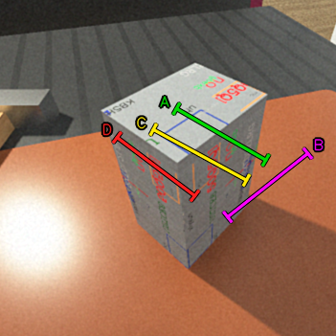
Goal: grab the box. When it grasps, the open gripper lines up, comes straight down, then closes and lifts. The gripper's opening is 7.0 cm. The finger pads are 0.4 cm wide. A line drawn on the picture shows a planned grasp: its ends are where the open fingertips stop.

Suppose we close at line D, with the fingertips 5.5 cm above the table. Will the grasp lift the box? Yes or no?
No
